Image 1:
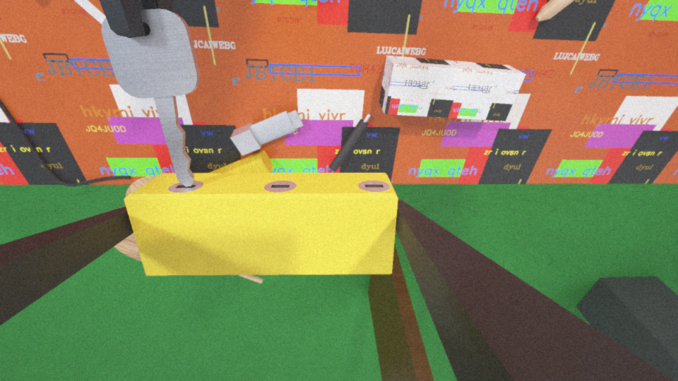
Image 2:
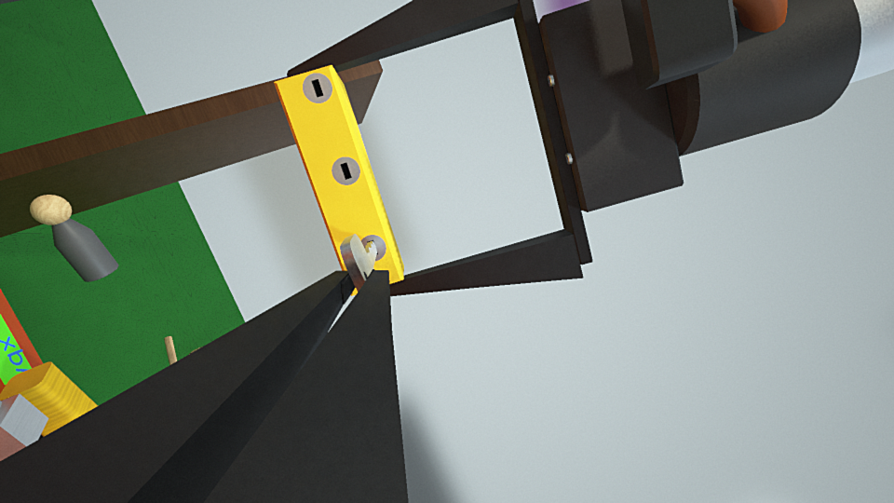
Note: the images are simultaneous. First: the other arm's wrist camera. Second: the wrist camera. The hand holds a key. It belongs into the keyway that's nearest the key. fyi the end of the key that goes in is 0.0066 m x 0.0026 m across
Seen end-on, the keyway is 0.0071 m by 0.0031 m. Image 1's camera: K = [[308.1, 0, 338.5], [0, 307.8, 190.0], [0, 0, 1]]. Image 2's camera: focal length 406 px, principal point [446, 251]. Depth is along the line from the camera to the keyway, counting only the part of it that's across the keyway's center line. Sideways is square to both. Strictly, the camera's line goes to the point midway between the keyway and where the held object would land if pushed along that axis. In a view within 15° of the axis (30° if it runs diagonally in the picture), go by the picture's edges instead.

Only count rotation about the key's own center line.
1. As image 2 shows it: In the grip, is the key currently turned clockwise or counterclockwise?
counterclockwise

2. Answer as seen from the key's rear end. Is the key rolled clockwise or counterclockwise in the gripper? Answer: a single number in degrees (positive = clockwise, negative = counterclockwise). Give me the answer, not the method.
-21
